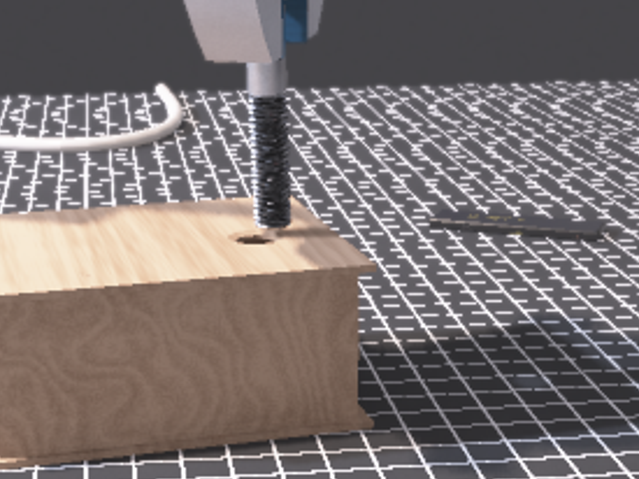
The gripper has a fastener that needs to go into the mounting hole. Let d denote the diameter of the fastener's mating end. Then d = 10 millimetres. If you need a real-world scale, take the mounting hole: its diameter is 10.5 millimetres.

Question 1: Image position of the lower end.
(273, 223)
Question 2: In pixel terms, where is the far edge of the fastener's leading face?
(272, 218)
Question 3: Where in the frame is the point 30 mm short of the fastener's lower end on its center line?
(268, 109)
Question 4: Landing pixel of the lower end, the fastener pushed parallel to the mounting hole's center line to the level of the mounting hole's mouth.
(273, 233)
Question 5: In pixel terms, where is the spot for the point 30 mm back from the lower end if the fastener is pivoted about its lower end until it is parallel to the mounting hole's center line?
(271, 106)
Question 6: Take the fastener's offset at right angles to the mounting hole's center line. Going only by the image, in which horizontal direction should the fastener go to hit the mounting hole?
Leftward
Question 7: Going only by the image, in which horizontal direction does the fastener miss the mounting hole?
Rightward
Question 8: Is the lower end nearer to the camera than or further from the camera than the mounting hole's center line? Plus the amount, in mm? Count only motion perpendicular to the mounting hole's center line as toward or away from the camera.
Can't tell exactly from this view: probably between 2.0 mm nearer and 9.0 mm further. A closer look or another angle would help.
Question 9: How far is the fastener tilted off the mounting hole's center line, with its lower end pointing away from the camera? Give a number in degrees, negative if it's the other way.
5
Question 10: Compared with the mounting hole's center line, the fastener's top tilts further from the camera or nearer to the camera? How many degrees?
nearer, 5°
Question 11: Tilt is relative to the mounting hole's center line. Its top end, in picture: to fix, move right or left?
right
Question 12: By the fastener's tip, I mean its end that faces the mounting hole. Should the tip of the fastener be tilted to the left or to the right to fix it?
The tip should be tilted to the left.
